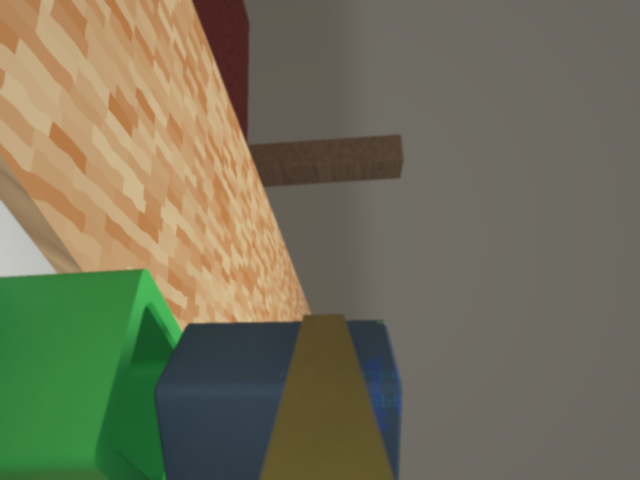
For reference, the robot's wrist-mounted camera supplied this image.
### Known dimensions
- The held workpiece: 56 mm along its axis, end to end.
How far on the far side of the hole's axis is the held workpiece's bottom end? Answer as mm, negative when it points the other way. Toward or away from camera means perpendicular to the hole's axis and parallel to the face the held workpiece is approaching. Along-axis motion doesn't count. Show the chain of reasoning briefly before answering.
Tip at (178, 405), hole at (156, 396)
Gap along the axis ≈ 4.6 mm
Pushed straight in, it lands at (161, 406)
Its miss has a component of 5.4 px to the far side
Scale that way ≈ 1.4 px/mm
Offset = 5.4 / 1.4 = 3.9 mm
=> 3.9
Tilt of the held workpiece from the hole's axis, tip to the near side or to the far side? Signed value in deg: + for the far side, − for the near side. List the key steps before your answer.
If it were straight, the held workpiece would be seen about 72° from end-on
It's seen about 75° from end-on
Its rear end leans 75 - 72 = 3° to the far side, so its tip points to the near side
=> -3
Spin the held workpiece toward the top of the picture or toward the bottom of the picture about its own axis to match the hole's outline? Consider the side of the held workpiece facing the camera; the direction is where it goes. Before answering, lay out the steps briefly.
Across its tip, its midline runs from (172, 353) to (184, 454)
Matched to the hole, that would run from (163, 378) to (191, 428)
So it's rolled about 31° toward the top of the picture
=> down
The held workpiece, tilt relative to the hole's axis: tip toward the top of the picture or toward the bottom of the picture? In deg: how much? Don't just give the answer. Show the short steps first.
Tip at (178, 405)
50 mm back along its center line: (369, 402)
If it were straight, that would be at (369, 397)
The difference has a component of 5.2 px toward the bottom of the picture
At about 4.04 px/mm, that's 5.2 / 4.04 = 1.3 mm
Its rear end leans asin(1.3 / 50) = 1° that way, so its tip points toward the top of the picture
=> up, 1°
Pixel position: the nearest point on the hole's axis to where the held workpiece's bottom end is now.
(174, 395)
